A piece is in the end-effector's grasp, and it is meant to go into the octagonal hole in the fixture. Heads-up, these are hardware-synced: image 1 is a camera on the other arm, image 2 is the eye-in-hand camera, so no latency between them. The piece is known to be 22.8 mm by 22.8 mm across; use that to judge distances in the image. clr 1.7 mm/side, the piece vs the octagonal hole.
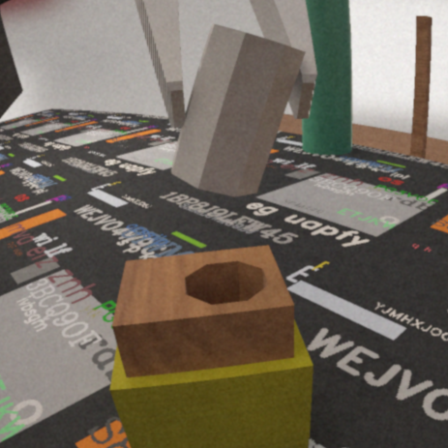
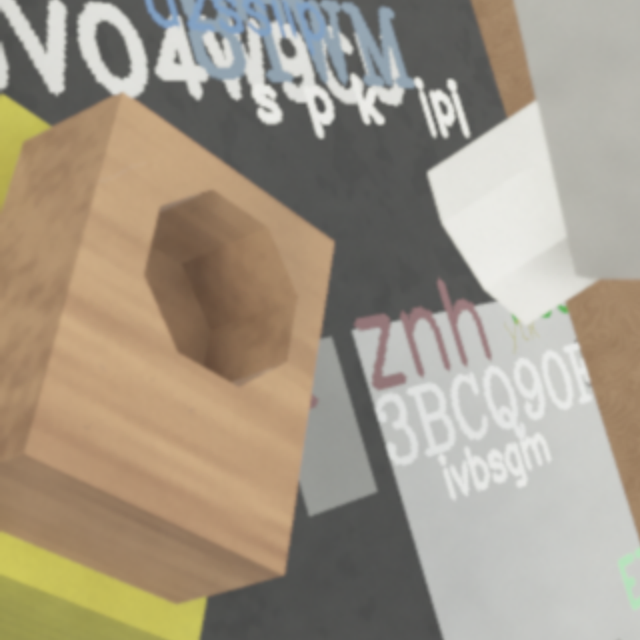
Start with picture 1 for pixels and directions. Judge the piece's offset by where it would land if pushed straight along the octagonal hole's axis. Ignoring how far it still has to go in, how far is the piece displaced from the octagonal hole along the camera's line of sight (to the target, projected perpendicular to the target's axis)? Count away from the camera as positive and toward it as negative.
-9 mm
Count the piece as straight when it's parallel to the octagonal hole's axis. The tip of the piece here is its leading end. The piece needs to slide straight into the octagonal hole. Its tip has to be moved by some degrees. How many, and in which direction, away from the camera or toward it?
3 degrees, toward the camera.
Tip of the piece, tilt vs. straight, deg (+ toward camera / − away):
-3°
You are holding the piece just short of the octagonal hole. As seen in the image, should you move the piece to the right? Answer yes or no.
Yes
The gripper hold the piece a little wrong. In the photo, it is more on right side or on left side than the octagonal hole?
Left side
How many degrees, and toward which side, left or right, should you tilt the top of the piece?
20 degrees, left
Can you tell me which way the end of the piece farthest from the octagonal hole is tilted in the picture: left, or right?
Right
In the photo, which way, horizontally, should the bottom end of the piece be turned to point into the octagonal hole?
Right
